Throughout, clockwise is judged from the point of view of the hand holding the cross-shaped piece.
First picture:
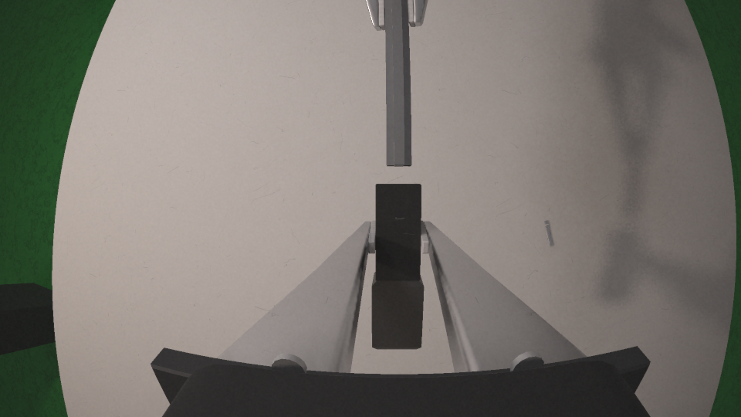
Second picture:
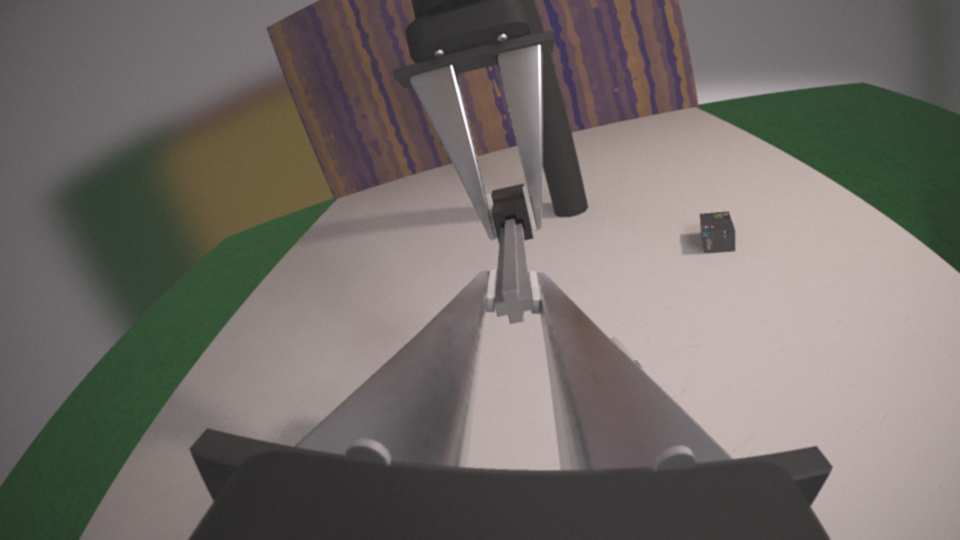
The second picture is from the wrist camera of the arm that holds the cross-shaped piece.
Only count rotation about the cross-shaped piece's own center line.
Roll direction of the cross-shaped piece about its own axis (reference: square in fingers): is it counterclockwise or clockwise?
Counterclockwise
